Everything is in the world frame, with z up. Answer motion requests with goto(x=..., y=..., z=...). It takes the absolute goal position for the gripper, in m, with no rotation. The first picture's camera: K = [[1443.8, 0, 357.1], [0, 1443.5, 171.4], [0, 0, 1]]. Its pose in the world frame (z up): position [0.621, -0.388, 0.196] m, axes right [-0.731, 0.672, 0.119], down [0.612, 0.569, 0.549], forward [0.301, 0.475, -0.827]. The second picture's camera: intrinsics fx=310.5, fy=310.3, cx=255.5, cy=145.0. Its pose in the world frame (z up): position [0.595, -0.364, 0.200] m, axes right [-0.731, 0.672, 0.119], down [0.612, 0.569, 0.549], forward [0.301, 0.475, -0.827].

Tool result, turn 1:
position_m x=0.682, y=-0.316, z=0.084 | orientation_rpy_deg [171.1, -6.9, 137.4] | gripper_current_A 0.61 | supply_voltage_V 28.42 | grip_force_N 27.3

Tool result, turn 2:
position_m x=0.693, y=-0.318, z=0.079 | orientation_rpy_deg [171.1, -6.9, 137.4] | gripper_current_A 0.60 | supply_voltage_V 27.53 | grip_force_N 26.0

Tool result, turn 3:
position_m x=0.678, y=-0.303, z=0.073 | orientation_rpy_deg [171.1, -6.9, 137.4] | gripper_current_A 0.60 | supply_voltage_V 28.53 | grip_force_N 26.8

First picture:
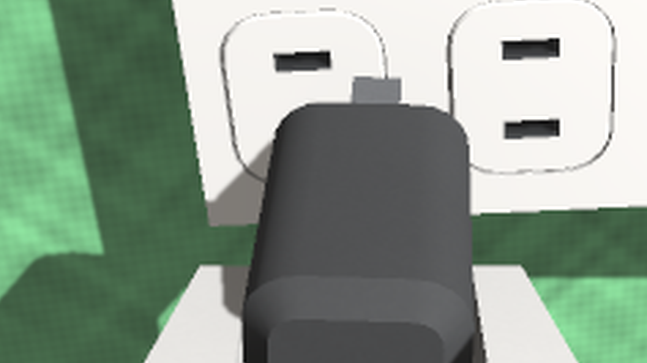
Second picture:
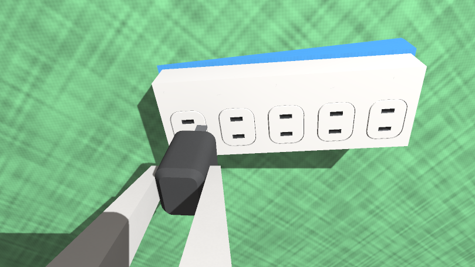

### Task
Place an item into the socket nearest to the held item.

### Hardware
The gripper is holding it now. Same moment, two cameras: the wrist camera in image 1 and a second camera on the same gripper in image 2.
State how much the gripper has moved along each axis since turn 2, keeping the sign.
x=-0.015, y=0.015, z=-0.006

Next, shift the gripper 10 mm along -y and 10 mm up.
goto(x=0.678, y=-0.313, z=0.083)

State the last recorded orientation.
[171.1, -6.9, 137.4]
